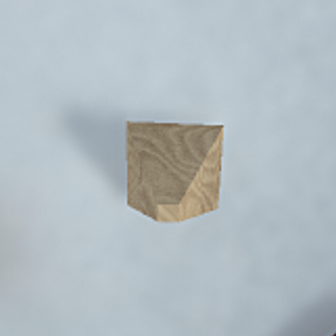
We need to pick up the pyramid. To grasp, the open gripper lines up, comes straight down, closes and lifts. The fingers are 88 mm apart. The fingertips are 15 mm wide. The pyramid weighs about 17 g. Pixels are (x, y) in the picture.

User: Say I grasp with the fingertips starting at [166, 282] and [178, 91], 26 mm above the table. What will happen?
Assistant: It's held firmly, and lifts cleanly.
